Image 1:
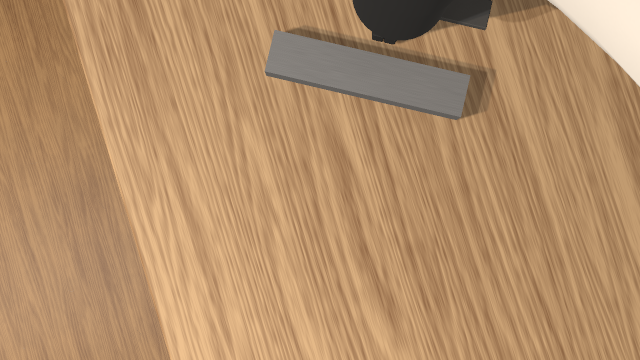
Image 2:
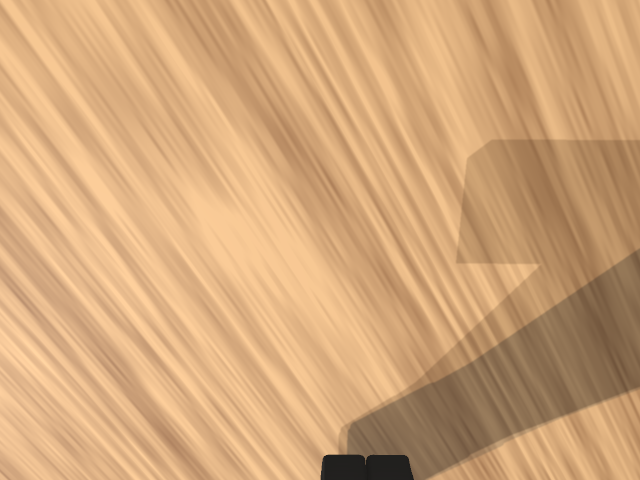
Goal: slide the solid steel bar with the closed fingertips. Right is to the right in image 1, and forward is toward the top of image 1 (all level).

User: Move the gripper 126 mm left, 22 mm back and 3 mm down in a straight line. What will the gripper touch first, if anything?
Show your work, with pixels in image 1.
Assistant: Path of the gripper's tip: (385, 31) to (227, 60)
Height above the table: 5 mm to 2 mm
After 34 mm, a finger hits the solid steel bar at (330, 47).
Answer: The solid steel bar
